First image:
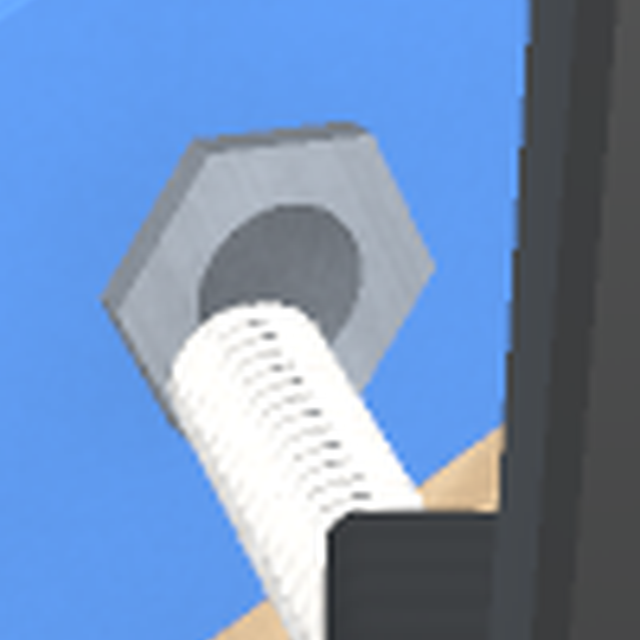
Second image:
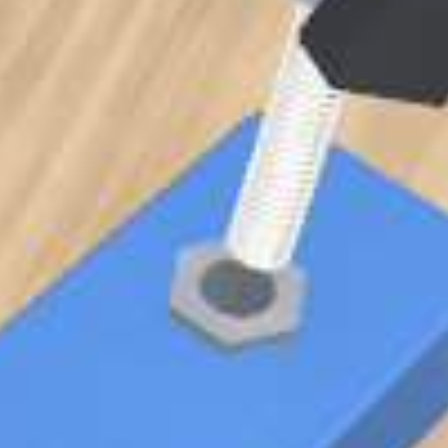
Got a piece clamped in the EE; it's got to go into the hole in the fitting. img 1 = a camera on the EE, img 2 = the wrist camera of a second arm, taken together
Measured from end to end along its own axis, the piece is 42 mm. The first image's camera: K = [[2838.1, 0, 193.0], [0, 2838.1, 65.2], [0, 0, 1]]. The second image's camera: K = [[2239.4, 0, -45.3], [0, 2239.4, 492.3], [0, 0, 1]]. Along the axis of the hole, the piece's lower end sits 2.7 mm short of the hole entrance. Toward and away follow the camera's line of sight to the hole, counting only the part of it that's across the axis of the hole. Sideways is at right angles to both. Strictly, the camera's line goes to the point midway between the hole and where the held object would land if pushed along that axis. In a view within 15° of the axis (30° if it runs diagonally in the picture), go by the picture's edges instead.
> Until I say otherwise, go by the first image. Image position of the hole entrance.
(280, 290)
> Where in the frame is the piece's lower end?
(245, 369)
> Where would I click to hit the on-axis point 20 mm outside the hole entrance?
(500, 472)
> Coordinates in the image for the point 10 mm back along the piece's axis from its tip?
(312, 490)
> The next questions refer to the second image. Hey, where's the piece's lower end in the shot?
(257, 251)
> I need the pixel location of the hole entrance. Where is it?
(237, 287)
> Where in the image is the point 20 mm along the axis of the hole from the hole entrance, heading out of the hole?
(263, 169)
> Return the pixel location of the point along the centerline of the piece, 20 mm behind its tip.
(302, 112)
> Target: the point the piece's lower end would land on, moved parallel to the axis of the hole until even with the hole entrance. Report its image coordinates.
(253, 266)
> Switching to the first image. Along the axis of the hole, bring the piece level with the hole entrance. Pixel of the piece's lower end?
(219, 346)
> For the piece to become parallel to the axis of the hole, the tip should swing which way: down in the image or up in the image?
Down
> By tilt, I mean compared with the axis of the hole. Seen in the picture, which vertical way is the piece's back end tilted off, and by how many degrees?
Down, 11°
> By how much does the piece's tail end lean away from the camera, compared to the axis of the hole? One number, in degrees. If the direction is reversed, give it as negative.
-2
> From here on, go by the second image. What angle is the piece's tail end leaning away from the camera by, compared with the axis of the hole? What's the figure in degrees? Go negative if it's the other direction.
11
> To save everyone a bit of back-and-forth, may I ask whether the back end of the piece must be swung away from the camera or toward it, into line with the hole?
Toward
